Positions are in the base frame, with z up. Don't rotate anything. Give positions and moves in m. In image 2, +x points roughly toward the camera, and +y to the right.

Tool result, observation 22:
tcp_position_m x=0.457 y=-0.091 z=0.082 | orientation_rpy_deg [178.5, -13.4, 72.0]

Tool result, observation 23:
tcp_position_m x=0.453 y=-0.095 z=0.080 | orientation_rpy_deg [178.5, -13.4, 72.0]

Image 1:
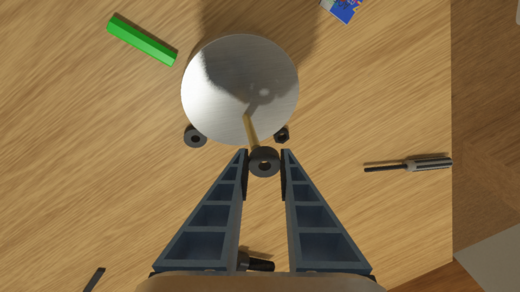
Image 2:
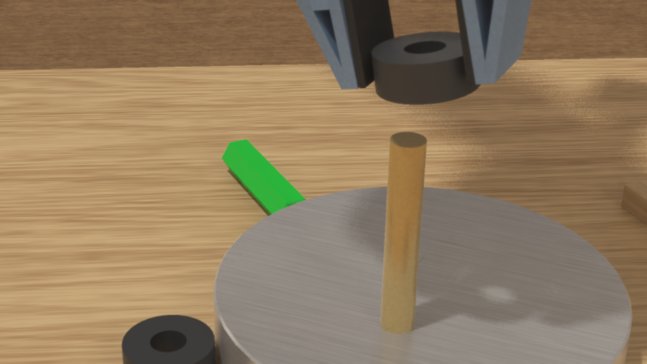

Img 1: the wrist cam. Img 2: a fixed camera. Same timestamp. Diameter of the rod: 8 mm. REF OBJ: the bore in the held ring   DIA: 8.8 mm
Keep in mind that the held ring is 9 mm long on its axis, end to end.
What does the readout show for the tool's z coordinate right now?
0.080
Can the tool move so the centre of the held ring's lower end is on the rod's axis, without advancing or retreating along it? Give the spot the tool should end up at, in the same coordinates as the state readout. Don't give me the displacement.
x=0.453 y=-0.099 z=0.080
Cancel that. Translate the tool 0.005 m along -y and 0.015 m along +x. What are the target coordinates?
x=0.468 y=-0.100 z=0.080
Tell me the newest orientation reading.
[178.5, -13.4, 72.0]
